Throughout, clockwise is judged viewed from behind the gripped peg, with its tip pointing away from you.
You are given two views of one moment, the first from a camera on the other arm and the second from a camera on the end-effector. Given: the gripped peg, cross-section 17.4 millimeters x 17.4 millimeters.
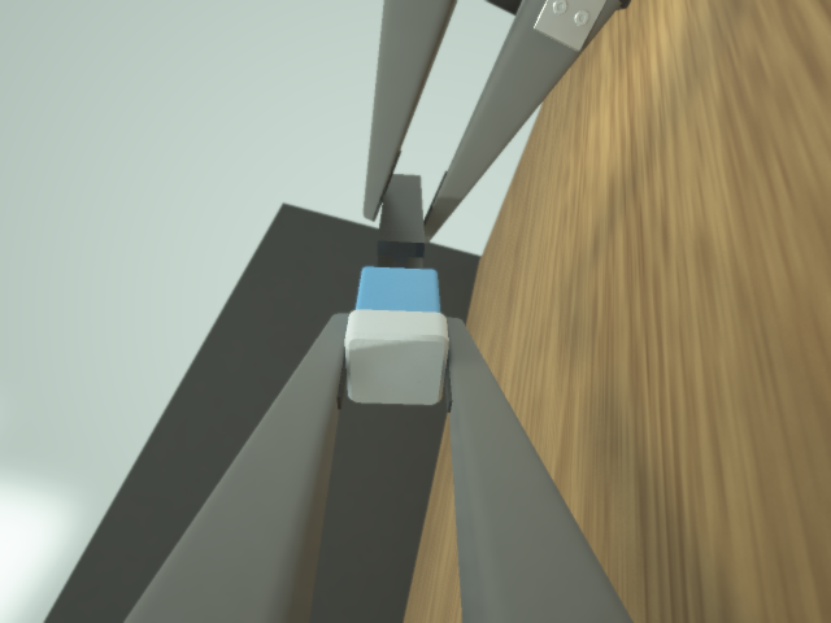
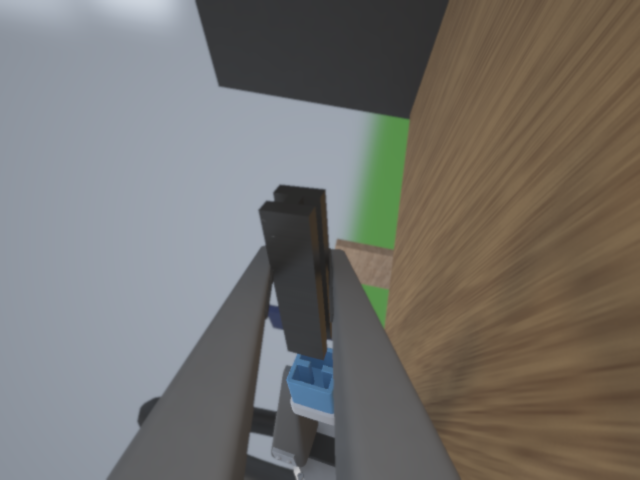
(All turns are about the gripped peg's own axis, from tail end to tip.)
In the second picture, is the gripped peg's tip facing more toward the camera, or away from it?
away

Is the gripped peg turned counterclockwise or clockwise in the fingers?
clockwise

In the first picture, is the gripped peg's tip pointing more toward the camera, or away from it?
toward

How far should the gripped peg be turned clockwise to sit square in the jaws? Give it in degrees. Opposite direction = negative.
-19
